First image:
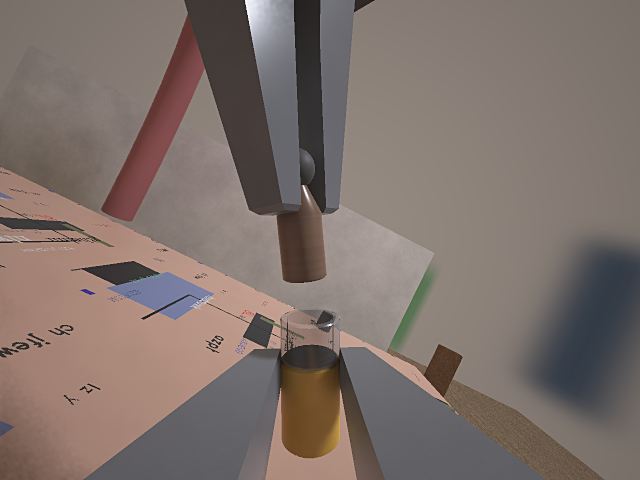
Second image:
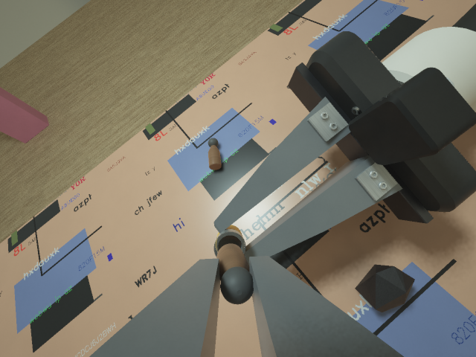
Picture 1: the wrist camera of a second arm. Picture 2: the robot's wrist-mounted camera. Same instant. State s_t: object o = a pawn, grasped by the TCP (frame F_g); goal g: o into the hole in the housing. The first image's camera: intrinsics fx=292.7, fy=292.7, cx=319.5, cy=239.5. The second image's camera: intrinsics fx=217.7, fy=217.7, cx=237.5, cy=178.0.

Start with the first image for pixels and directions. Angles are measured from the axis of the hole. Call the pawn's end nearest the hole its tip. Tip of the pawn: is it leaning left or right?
Right.

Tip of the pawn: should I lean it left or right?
Left.

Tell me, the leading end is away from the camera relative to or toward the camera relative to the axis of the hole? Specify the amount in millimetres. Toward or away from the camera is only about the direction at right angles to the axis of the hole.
away, 1 mm

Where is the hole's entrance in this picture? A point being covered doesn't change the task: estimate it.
[310, 316]

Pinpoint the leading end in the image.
[305, 278]

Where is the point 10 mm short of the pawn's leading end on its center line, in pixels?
[301, 245]

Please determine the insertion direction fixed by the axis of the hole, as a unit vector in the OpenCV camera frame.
[0.00, 1.00, 0.06]

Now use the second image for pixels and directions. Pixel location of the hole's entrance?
[230, 248]

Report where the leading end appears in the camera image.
[230, 256]

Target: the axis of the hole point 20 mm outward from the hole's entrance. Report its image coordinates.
[230, 257]

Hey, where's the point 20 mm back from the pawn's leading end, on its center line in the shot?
[233, 271]

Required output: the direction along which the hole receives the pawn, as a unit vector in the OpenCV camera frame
[-0.04, 0.11, 0.99]

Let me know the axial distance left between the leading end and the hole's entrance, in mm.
12 mm

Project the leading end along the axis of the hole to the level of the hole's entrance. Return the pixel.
[230, 251]

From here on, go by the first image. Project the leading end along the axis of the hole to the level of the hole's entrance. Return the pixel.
[305, 315]

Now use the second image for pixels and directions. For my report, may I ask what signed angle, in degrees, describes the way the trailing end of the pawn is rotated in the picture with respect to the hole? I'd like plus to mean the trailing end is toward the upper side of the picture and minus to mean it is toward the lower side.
-3.1°
